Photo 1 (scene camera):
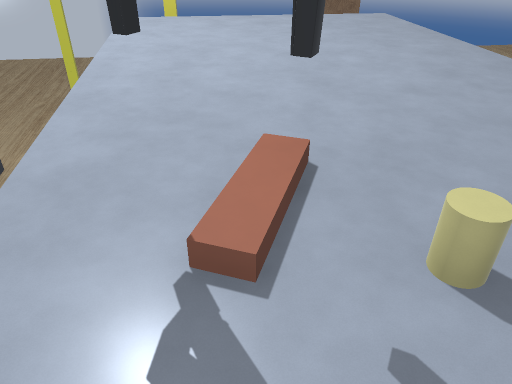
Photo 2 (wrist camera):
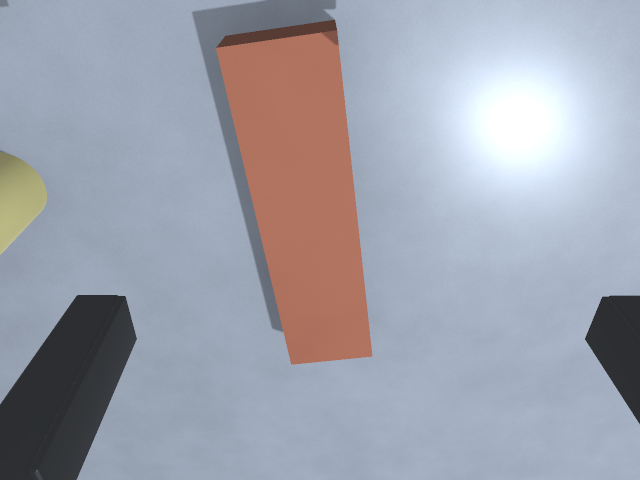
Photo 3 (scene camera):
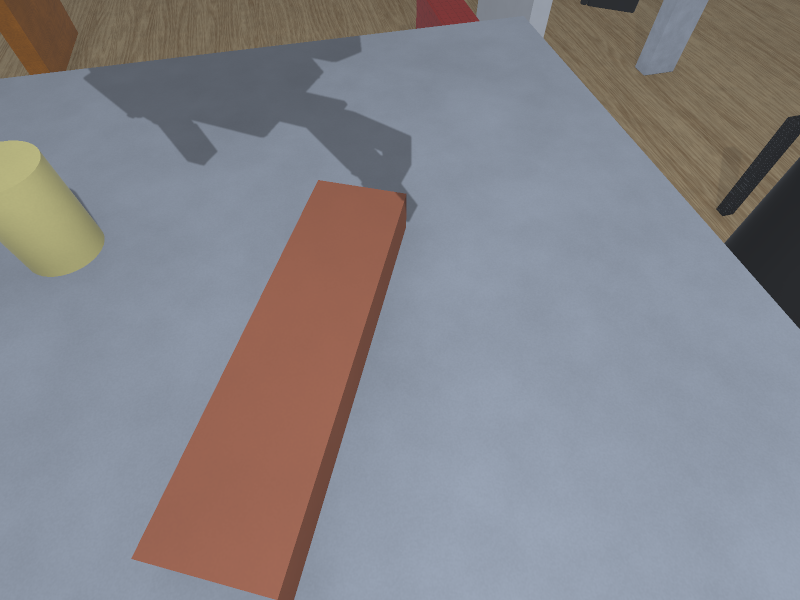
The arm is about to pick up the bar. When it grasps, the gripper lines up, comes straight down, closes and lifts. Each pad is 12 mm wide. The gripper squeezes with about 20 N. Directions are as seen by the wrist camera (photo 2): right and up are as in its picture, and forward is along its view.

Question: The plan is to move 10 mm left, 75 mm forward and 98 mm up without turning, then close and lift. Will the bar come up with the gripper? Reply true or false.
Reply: false

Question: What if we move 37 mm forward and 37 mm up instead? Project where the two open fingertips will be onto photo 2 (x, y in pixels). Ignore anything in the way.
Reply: (182, 161) and (519, 163)

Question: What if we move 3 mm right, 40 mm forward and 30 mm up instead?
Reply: (195, 190) and (524, 191)
